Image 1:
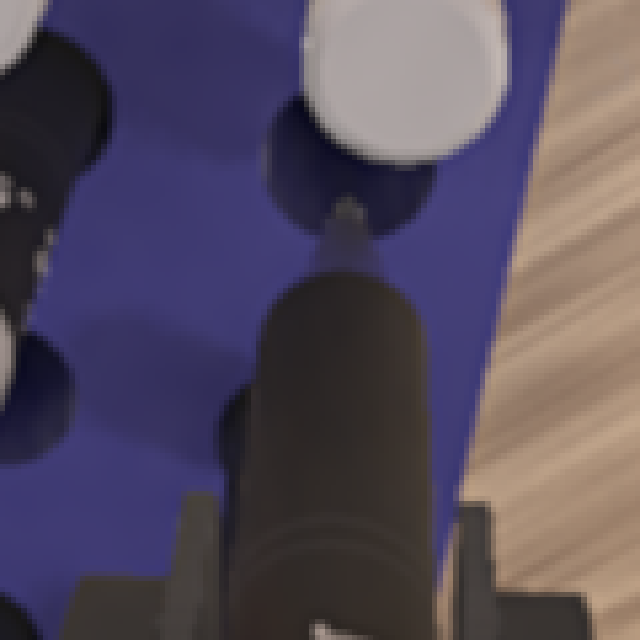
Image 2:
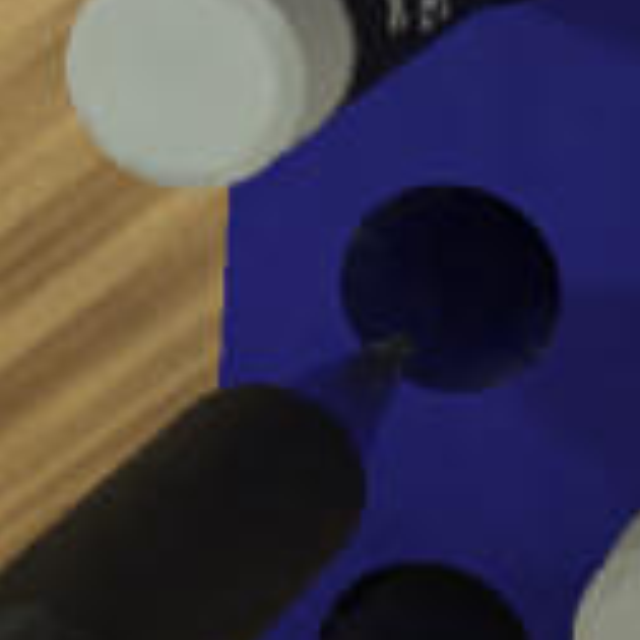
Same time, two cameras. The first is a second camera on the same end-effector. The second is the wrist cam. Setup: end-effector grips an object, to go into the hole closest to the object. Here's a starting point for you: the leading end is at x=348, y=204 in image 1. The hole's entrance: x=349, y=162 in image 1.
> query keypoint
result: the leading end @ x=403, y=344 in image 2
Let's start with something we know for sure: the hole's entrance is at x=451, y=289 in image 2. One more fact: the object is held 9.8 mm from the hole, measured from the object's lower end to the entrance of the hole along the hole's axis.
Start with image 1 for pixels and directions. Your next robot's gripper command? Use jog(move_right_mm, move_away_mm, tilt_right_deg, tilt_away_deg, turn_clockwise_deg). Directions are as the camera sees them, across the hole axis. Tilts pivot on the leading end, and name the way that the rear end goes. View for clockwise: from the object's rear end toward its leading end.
jog(-0.1, 0.5, -1, 0, 0)
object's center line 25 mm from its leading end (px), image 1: x=342, y=353
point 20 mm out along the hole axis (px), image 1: x=342, y=267
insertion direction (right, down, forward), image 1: [0.04, -0.42, 0.91]
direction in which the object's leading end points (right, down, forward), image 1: [0.03, -0.42, 0.91]
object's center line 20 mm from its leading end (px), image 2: x=288, y=456
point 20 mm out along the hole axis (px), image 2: x=350, y=389
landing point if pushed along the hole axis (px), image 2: x=449, y=297
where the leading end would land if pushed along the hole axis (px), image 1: x=351, y=156

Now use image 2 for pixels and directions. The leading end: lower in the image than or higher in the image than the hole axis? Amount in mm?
lower, 0.5 mm
